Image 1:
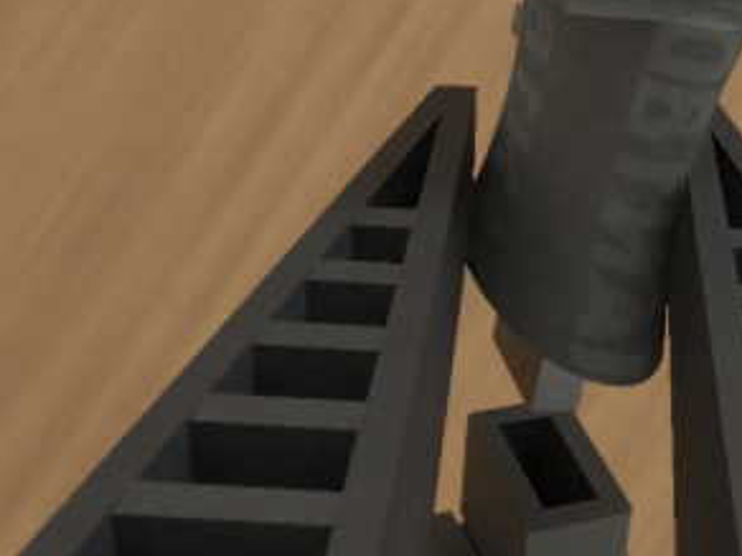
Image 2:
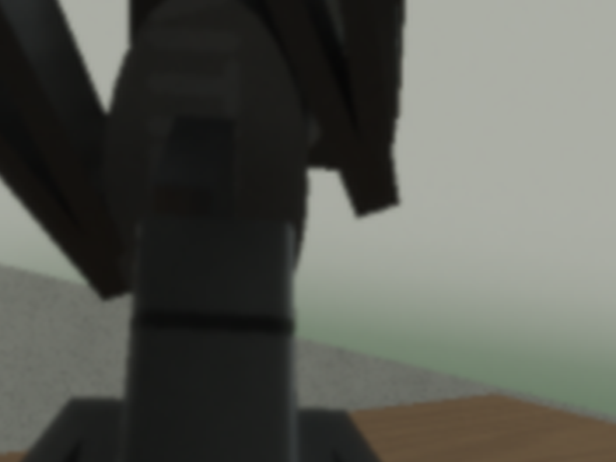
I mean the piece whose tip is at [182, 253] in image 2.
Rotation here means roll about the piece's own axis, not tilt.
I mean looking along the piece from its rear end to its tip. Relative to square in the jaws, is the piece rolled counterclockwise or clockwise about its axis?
counterclockwise
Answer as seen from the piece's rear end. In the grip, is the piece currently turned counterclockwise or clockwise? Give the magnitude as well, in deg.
counterclockwise, 21°
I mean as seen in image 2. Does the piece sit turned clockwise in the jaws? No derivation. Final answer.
yes
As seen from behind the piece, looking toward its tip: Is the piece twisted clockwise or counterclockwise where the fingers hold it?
counterclockwise
